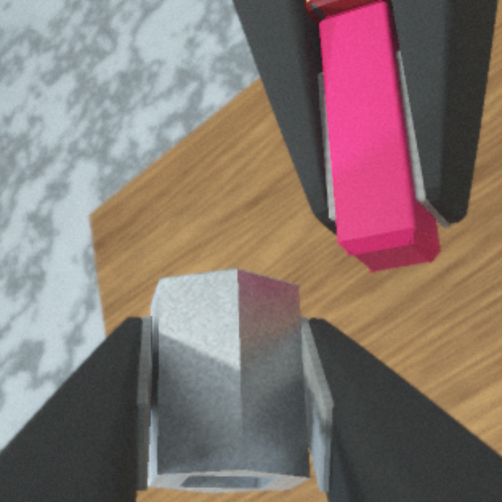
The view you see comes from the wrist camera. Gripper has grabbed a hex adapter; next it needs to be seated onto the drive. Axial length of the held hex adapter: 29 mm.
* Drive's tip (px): [391, 258]
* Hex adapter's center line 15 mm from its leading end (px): [224, 385]
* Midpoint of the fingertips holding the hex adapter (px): [224, 352]
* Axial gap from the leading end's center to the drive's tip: 1 mm
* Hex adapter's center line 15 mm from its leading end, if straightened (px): [224, 385]
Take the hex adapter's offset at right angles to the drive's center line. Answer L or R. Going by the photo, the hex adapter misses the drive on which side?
L
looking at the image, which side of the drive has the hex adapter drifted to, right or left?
left
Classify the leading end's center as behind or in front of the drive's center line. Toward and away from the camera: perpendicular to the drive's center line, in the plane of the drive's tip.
Behind
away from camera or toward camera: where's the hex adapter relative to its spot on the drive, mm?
away from camera, 9 mm
